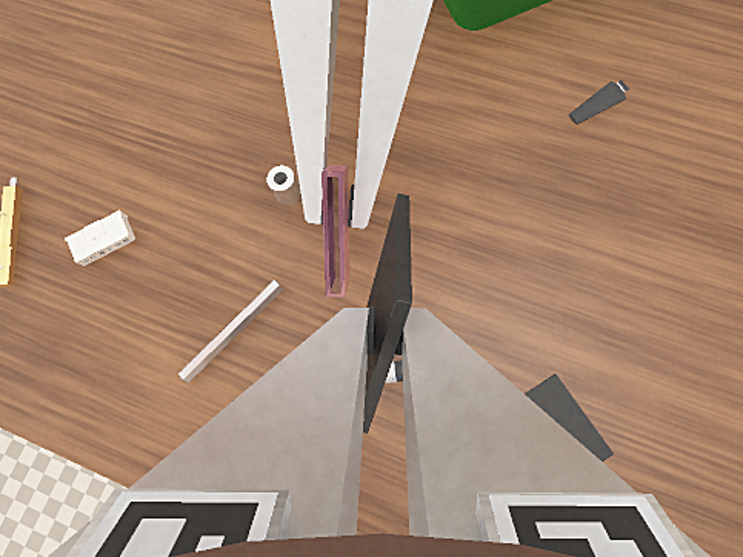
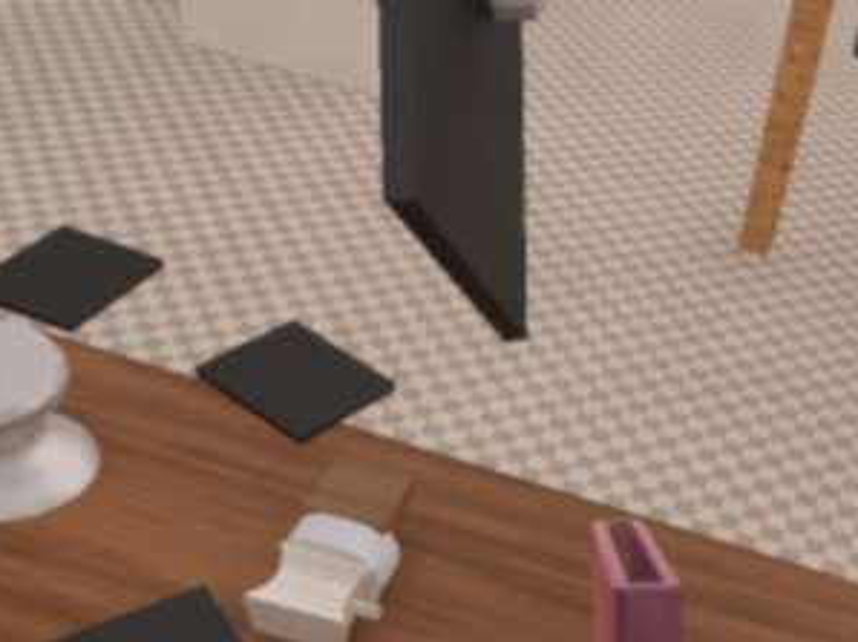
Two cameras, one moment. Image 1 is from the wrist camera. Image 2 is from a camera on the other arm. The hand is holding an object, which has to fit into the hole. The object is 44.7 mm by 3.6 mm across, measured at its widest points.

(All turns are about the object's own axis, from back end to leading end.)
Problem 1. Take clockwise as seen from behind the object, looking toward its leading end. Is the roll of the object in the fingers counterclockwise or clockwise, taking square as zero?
Clockwise

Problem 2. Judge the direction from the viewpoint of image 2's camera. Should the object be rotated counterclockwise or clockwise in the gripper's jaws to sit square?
Clockwise

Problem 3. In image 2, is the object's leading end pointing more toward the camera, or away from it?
Toward

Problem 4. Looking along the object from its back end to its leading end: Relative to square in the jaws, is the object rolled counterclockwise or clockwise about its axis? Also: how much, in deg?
Clockwise, 13°
